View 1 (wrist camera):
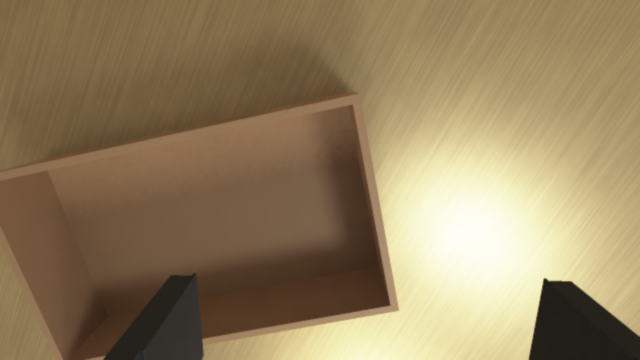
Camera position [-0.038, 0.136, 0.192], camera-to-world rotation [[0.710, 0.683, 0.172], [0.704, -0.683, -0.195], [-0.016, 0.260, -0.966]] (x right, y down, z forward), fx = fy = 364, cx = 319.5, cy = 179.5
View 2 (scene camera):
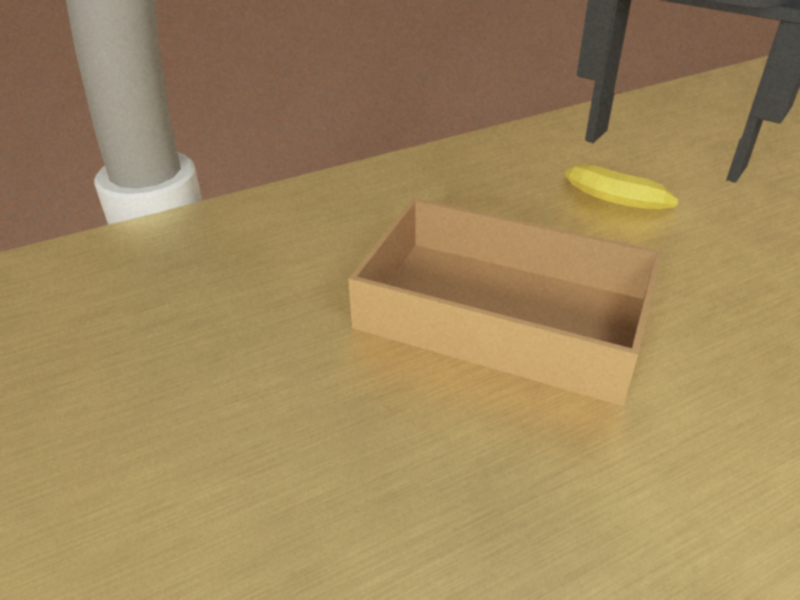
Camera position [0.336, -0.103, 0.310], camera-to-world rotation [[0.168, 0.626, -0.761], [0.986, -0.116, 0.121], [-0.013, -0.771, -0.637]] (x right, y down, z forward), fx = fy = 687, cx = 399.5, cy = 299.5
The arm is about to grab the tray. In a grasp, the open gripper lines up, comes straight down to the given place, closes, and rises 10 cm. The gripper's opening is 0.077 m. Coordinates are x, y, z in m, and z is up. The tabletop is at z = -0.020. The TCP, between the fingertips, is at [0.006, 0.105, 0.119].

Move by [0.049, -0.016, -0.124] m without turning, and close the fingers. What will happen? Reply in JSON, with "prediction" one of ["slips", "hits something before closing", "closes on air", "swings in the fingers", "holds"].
{"prediction": "holds"}

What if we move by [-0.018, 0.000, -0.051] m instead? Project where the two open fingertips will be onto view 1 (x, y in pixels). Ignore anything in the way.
[208, 196] and [424, 198]

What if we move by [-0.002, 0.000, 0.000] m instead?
[192, 308] and [528, 314]

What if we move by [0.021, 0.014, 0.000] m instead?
[307, 333] and [639, 339]

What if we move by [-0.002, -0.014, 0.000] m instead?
[156, 344] and [481, 350]

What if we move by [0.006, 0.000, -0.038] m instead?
[250, 255] and [482, 258]

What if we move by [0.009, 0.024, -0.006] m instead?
[301, 259] and [628, 263]
